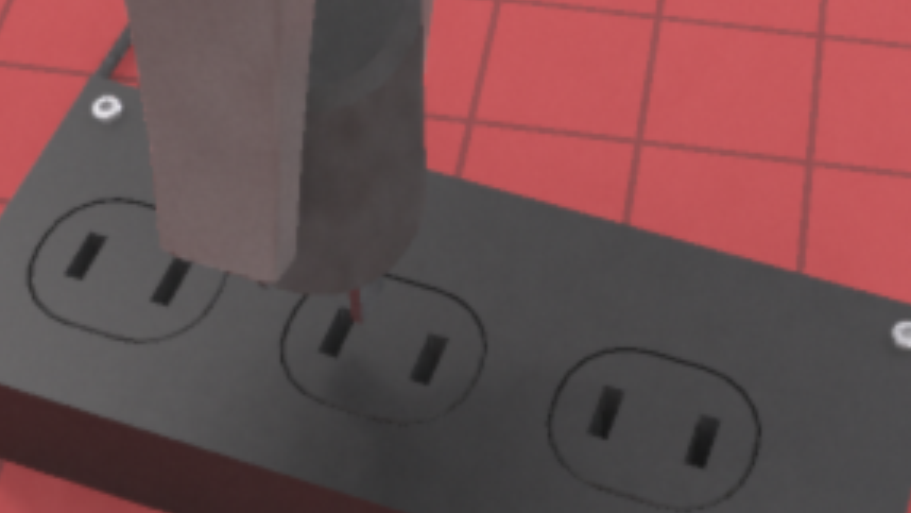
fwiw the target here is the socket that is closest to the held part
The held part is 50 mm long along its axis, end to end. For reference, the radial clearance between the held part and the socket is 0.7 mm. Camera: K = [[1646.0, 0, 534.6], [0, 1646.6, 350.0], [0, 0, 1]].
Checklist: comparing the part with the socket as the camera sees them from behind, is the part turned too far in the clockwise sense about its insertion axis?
Yes
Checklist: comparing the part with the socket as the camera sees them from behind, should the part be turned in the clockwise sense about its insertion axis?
No
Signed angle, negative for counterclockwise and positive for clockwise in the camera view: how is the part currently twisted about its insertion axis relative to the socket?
3°
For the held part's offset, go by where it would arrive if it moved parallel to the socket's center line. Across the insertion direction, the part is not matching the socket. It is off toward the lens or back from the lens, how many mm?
Back from the lens, 3 mm.
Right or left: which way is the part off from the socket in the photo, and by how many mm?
Left, 6 mm
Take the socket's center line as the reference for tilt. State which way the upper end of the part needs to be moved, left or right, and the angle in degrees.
Left, 2 degrees
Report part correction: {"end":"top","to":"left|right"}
{"end":"top","to":"left"}
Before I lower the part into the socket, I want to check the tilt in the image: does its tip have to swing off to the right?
Yes
